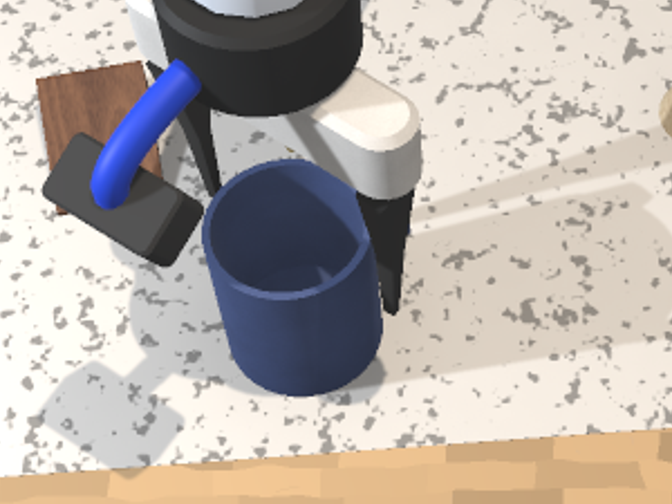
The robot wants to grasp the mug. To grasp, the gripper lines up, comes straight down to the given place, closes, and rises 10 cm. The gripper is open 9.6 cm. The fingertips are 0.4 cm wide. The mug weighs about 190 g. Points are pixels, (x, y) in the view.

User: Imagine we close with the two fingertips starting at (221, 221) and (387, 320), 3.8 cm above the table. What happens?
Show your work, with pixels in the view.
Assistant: Way in: clear.
The fingers overlap it by 4.7 cm from their tips.
Width at the pads: 7.1 cm
Once gripped, the pads press on it about 10° from head-on.
Weight: about 190 g
Center of mass: (308, 279), 0.3 cm horizontally from the middle of where it's gripped
The pads can hold that.
Answer: It's held firmly, and lifts cleanly.
